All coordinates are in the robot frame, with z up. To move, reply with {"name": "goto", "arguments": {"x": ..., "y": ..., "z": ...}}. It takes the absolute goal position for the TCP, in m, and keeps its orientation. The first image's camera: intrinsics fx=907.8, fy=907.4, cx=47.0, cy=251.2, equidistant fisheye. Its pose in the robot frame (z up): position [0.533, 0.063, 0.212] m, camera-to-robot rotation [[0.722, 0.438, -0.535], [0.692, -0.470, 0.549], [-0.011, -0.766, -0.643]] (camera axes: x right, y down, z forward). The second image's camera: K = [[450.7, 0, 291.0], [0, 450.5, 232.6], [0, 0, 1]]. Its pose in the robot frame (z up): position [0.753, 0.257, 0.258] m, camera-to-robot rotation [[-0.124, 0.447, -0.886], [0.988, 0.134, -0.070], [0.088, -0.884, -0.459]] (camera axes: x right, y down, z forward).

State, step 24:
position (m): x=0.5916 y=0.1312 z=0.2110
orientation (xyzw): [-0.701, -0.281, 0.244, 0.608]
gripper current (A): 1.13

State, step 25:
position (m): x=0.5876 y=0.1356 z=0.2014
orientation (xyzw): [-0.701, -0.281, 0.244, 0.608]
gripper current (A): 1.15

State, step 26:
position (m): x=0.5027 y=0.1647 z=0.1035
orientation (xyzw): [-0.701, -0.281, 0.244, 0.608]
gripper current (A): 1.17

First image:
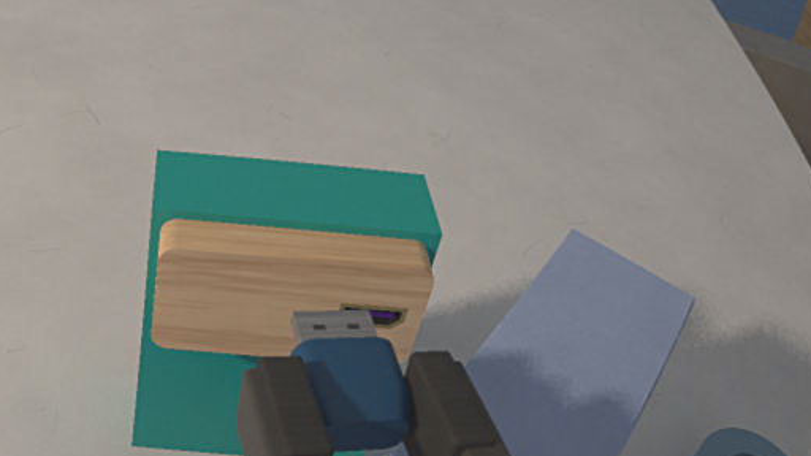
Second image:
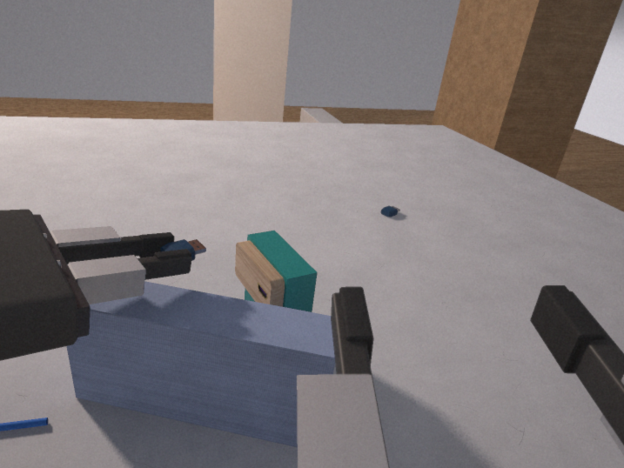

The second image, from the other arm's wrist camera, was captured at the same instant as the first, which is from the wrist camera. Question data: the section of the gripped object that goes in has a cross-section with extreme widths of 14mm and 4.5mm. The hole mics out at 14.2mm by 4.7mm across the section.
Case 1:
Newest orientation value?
[-0.701, -0.281, 0.244, 0.608]
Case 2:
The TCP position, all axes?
x=0.5027 y=0.1647 z=0.1035
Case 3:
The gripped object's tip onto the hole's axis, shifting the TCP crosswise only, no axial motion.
{"name": "goto", "arguments": {"x": 0.5195, "y": 0.1766, "z": 0.0696}}
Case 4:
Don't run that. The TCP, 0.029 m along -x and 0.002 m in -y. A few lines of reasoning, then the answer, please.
Now at x=0.5027 y=0.1647 z=0.1035
Move by x=-0.0290 y=-0.0020 z=0.0000
x: 0.5027 - 0.0290 = 0.4737
y: 0.1647 - 0.0020 = 0.1627
z: 0.1035 + 0.0000 = 0.1035
Final answer: {"name": "goto", "arguments": {"x": 0.4737, "y": 0.1627, "z": 0.1035}}
